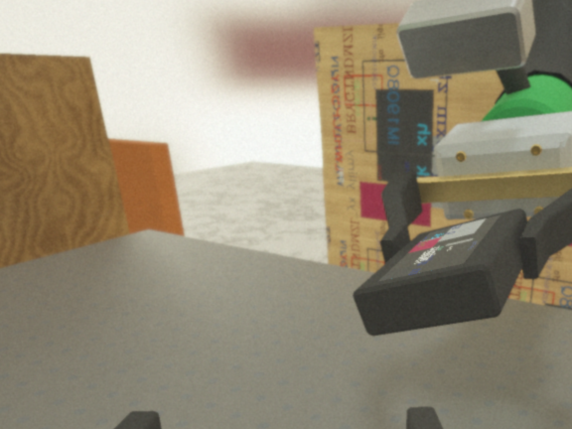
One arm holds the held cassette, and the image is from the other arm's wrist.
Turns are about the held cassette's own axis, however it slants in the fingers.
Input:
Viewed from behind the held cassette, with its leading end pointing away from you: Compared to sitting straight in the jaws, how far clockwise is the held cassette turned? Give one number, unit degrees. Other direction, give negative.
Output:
11
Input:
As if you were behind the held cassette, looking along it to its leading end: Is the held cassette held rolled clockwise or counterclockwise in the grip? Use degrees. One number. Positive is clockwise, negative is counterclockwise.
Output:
11
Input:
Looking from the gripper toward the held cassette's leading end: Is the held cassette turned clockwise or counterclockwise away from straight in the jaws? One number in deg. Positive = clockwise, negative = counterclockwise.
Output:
11
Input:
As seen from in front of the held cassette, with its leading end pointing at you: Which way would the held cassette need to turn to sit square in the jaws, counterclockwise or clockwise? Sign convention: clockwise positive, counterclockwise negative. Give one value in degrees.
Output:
11
